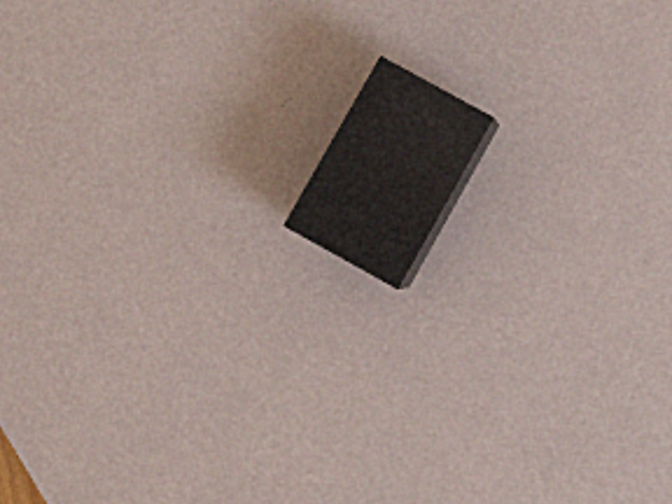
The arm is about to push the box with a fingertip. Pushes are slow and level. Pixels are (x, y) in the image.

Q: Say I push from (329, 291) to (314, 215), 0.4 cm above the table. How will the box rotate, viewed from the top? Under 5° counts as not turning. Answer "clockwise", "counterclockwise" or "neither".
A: clockwise

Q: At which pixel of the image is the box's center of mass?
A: (395, 173)
